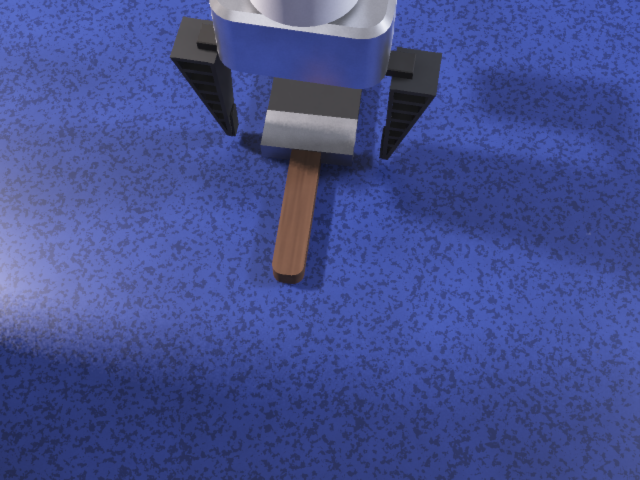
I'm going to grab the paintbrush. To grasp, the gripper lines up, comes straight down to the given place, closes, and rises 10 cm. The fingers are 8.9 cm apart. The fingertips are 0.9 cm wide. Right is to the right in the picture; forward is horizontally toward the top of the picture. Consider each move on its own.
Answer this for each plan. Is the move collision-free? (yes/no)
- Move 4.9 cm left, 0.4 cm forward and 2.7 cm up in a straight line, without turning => yes
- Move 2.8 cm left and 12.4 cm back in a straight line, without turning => yes
